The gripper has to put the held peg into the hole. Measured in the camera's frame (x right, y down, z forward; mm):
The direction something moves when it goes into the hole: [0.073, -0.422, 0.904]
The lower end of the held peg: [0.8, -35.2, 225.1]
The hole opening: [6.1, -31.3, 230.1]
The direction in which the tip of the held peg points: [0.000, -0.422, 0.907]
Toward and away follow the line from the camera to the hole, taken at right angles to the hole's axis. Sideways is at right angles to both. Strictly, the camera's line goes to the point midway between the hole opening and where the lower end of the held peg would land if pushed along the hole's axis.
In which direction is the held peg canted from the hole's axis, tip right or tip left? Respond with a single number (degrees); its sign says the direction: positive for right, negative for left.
-4
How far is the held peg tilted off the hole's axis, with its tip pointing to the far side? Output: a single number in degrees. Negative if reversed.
1
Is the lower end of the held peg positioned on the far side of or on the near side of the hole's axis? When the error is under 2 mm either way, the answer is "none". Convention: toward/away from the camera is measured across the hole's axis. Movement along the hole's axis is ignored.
near side
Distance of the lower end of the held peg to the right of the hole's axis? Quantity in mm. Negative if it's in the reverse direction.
-6.0
